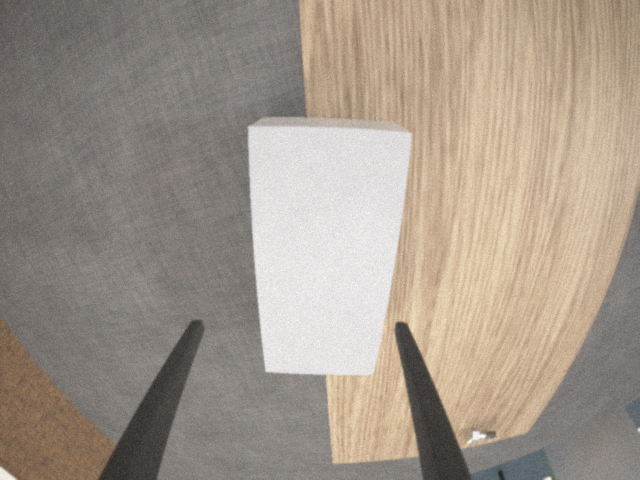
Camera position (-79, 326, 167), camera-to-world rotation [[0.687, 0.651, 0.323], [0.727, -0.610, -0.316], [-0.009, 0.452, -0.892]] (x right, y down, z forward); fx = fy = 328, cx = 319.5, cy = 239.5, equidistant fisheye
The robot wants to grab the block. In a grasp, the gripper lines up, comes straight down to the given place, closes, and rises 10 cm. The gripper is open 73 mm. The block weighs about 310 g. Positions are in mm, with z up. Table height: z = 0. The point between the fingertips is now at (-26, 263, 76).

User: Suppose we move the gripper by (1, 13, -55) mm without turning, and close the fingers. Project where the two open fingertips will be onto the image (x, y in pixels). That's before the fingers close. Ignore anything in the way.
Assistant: (252, 241) and (396, 240)

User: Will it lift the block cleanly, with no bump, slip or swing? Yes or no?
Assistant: Yes

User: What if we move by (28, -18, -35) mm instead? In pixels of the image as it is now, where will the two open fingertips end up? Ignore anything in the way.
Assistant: (245, 328) and (385, 328)

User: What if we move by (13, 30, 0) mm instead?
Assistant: (278, 306) and (475, 301)

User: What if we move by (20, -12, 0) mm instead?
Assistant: (226, 364) and (399, 365)

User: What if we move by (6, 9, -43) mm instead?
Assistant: (248, 264) and (399, 264)
